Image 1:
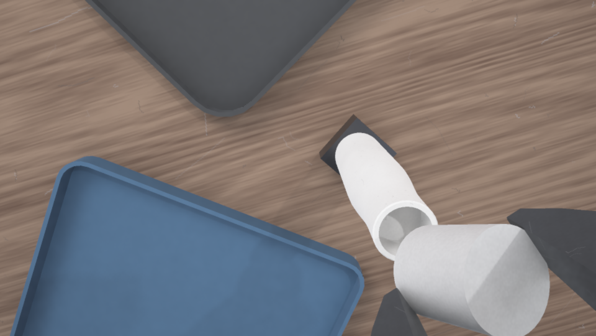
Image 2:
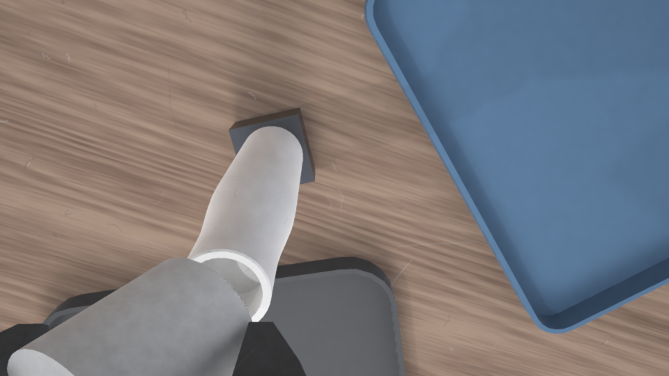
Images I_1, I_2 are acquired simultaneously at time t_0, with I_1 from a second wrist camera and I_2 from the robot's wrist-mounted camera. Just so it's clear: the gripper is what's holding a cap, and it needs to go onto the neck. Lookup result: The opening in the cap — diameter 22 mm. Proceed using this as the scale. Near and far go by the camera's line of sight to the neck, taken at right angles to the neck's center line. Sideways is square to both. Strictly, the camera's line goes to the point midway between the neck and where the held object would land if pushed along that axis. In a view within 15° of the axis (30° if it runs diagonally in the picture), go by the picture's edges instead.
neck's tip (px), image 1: (405, 232)
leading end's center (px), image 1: (431, 270)
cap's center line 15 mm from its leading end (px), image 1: (470, 275)
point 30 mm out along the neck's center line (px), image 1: (434, 278)
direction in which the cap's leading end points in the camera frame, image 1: [-0.36, 0.13, 0.92]
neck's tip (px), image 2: (223, 293)
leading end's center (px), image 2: (201, 319)
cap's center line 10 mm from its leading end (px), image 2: (159, 353)
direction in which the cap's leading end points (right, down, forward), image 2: [0.47, -0.33, 0.81]
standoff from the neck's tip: 17.7 mm
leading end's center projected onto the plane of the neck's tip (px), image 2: (220, 271)
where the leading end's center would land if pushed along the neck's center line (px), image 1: (415, 244)
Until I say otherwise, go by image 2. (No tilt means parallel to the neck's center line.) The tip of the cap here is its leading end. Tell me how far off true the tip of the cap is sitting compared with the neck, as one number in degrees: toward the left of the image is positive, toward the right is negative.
-26°
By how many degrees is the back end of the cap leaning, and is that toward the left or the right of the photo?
26°, toward the left.
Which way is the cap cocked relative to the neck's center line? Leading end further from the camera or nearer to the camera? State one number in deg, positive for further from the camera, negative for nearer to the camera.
-16
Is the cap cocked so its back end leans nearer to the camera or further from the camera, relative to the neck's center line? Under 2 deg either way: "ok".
further
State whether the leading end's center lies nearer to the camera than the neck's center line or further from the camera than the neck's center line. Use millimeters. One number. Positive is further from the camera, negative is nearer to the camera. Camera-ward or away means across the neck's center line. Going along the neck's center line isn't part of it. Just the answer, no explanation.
-4.7
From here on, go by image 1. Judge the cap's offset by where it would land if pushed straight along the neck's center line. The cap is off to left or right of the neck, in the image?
Right
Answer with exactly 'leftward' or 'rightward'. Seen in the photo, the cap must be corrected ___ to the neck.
leftward
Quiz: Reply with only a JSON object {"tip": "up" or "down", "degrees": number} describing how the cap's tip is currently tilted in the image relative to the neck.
{"tip": "down", "degrees": 20}
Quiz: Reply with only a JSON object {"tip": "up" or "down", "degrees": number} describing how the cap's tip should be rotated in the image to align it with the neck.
{"tip": "up", "degrees": 20}
